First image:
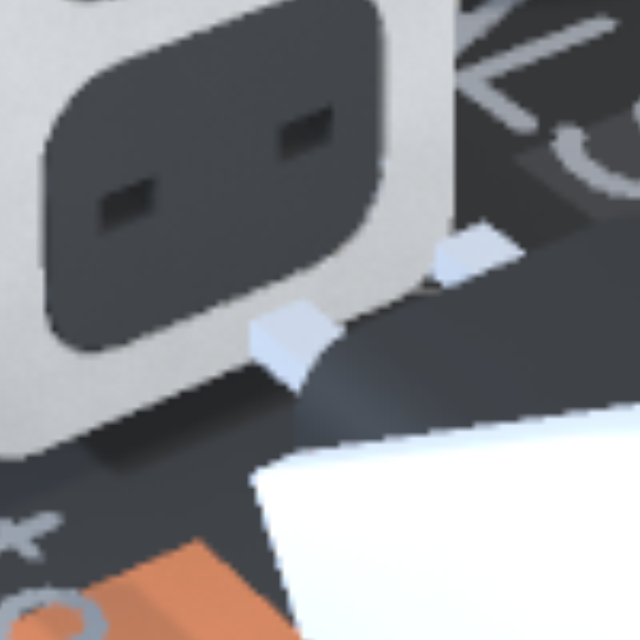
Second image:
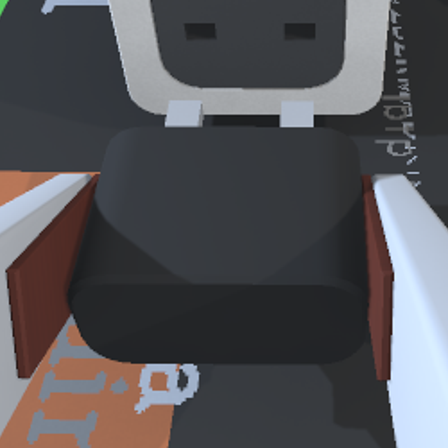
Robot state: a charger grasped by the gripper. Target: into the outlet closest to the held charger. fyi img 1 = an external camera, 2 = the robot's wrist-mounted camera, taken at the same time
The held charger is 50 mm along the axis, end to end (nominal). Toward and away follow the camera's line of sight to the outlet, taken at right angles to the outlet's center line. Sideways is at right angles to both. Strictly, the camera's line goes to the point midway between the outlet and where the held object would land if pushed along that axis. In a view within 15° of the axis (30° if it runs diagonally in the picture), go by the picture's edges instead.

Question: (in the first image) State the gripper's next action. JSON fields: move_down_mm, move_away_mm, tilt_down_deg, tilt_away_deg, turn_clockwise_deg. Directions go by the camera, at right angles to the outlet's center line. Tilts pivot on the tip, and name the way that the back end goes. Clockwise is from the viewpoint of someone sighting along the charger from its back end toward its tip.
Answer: {"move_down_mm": 0.0, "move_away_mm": 0.0, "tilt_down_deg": 0, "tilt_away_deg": 0, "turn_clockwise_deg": 0}
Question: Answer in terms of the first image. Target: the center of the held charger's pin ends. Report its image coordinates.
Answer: [366, 285]
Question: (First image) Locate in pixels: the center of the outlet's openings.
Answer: [218, 169]
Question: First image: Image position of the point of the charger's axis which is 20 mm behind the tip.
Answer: [494, 386]
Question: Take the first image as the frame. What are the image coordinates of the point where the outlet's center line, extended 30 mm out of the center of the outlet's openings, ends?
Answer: [399, 311]
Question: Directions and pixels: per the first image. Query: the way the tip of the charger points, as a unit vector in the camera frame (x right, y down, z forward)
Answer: [-0.56, -0.33, 0.76]
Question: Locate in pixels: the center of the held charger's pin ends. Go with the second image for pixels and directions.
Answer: [242, 106]
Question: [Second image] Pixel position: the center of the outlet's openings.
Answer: [249, 32]
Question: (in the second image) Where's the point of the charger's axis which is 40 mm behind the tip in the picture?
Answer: [225, 273]
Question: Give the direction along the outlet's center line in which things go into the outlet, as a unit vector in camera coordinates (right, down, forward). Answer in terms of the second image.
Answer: [0.01, -0.71, 0.71]
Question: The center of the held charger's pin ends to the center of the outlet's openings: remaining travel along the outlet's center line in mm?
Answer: 24.7 mm
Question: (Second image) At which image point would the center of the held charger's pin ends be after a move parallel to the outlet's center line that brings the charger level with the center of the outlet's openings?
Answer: [249, 31]
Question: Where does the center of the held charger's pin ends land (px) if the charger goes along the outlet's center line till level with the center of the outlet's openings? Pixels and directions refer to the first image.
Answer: [218, 169]
